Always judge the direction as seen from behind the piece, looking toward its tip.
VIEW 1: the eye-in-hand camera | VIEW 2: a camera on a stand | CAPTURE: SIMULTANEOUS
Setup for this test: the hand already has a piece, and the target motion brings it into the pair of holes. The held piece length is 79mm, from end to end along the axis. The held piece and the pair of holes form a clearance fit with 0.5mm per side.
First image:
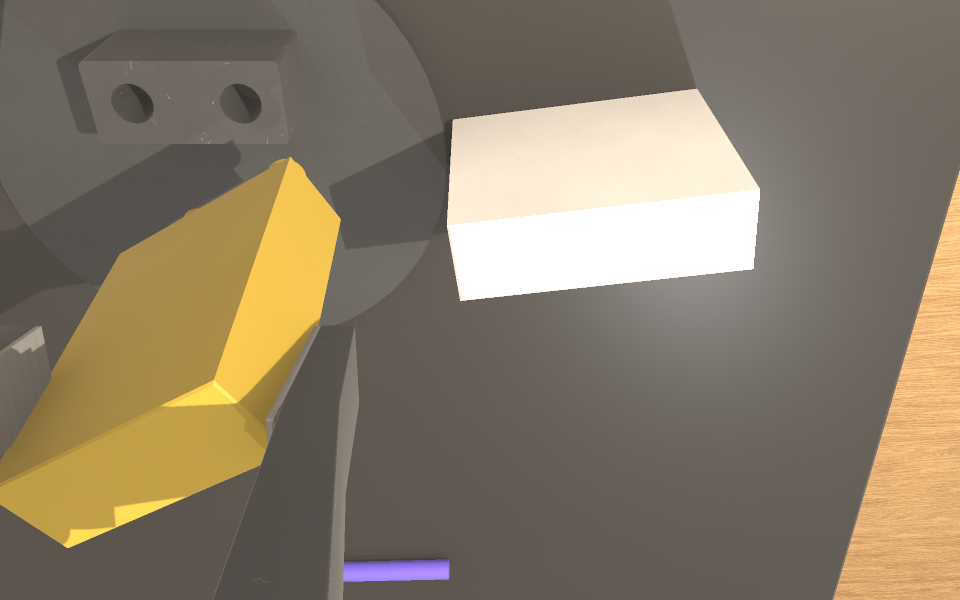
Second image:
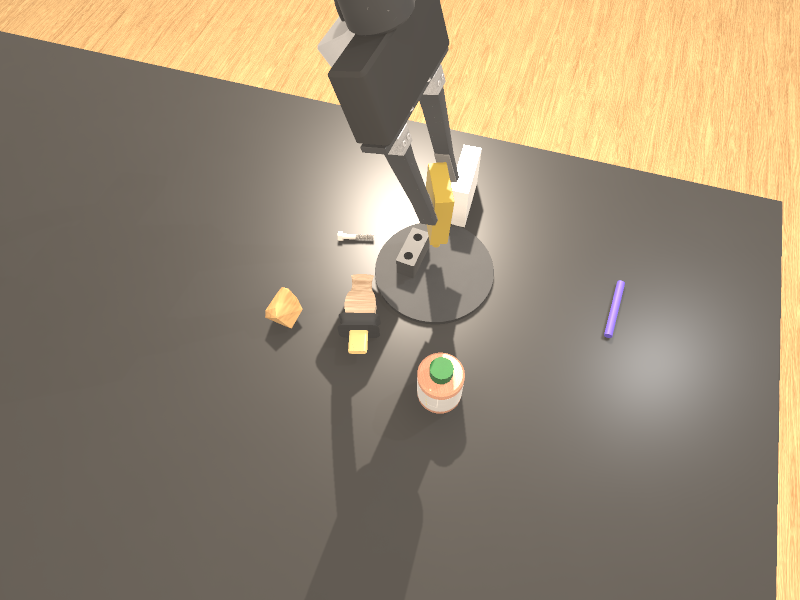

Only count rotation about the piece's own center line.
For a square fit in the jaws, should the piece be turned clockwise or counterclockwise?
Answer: Clockwise

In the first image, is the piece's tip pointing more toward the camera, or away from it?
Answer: Away

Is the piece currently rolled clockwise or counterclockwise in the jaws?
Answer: Counterclockwise
